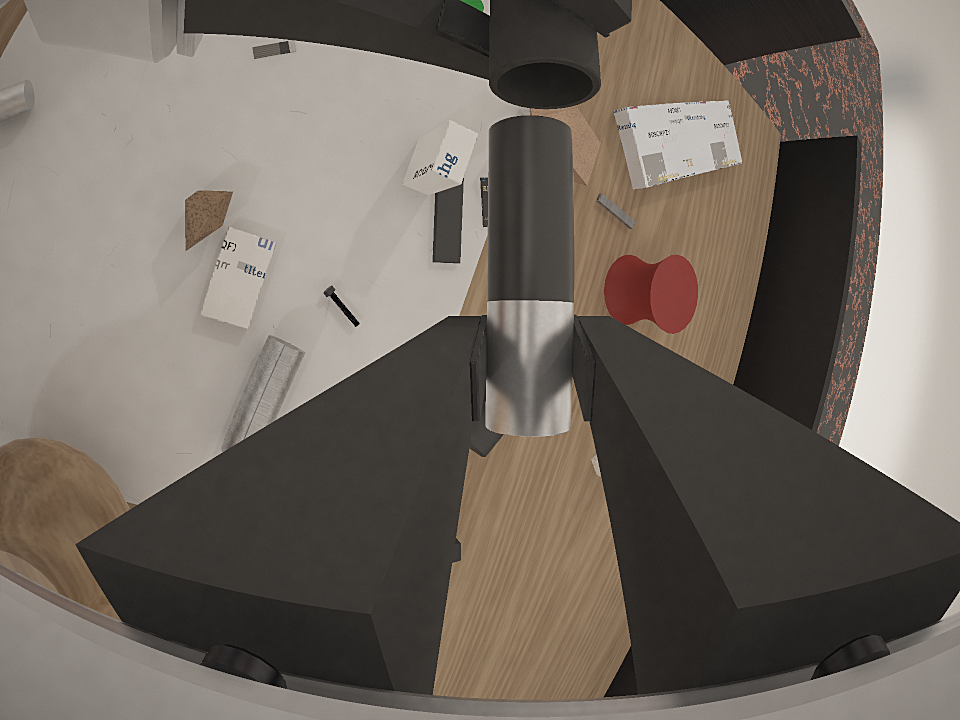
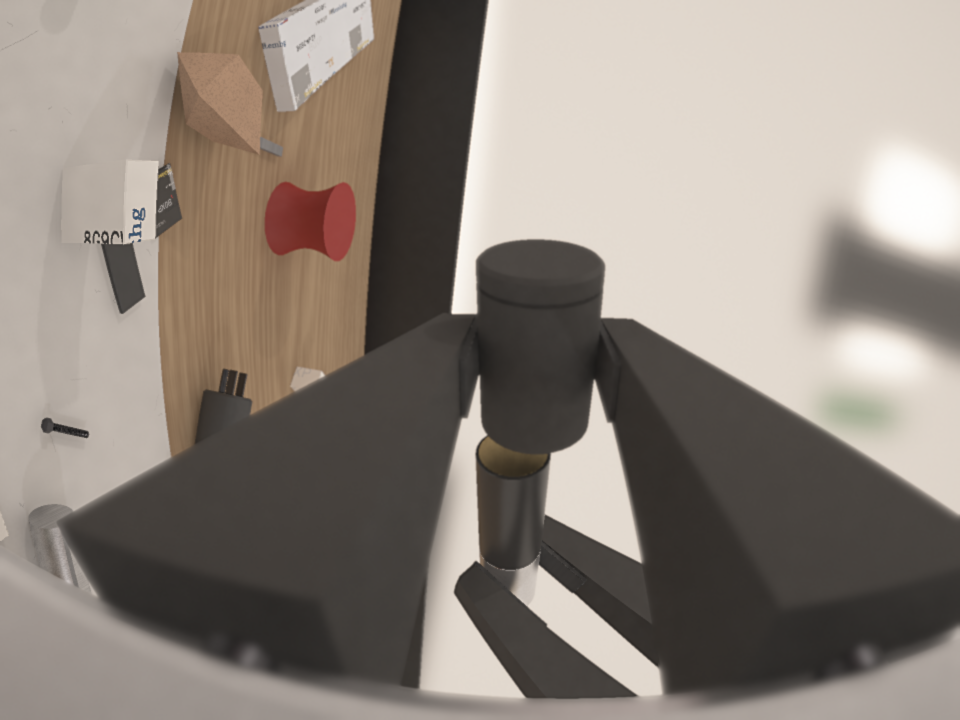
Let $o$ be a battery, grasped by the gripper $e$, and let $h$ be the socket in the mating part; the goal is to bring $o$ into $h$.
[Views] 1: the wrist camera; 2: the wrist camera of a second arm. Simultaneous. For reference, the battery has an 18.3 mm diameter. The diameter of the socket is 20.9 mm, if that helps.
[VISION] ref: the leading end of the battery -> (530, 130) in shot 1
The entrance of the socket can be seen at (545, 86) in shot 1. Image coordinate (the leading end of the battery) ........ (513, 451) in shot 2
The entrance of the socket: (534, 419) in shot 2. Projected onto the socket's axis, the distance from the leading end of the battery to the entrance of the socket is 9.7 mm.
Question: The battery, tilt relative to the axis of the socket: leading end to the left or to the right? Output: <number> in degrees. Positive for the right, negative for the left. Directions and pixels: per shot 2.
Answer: 0.5
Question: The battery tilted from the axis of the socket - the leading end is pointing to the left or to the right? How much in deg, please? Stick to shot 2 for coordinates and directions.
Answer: Right, 0.5 degrees
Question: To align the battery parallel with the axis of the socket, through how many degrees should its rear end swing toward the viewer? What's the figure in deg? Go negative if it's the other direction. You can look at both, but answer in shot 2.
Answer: 0.8
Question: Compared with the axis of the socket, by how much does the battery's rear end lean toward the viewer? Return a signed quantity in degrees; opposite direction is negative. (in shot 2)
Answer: -0.8
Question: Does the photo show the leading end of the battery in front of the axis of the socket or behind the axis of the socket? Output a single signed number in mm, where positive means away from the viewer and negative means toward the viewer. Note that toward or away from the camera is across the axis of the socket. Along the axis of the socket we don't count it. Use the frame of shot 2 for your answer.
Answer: -0.5
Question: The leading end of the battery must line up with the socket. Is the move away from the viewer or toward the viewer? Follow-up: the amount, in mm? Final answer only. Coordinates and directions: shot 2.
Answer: Away, 0.5 mm
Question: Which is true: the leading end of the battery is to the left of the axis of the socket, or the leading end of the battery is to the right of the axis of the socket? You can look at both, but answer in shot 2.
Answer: Left
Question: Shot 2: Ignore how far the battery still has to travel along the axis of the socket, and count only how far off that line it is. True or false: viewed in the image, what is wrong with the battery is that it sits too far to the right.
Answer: False
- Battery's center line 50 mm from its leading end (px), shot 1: (529, 358)
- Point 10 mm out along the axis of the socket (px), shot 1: (545, 126)
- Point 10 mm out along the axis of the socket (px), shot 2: (533, 451)
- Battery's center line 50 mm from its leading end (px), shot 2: (509, 566)
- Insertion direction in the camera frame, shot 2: [-0.03, -0.85, -0.52]
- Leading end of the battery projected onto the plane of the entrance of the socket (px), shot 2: (513, 419)
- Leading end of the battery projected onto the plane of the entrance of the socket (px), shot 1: (529, 93)
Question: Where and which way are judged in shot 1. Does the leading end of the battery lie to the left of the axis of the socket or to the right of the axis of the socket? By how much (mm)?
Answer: Left, 3.4 mm
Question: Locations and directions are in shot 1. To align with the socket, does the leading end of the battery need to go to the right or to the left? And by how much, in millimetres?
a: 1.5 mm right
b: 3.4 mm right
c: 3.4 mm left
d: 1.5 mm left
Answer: b
